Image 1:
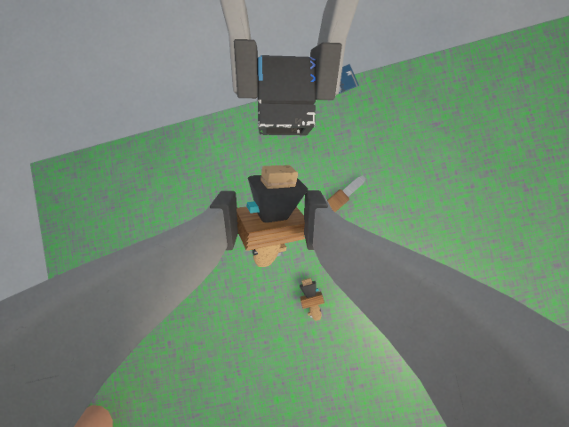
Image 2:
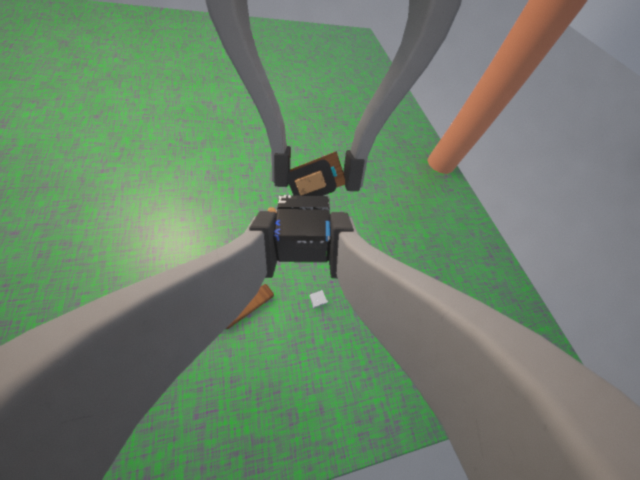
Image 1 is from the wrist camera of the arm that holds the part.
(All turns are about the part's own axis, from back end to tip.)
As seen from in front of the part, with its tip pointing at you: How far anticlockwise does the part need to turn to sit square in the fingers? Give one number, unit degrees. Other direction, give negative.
-25
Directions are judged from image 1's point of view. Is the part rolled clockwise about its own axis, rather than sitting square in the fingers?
no
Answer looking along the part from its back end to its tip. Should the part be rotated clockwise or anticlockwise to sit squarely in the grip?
anticlockwise
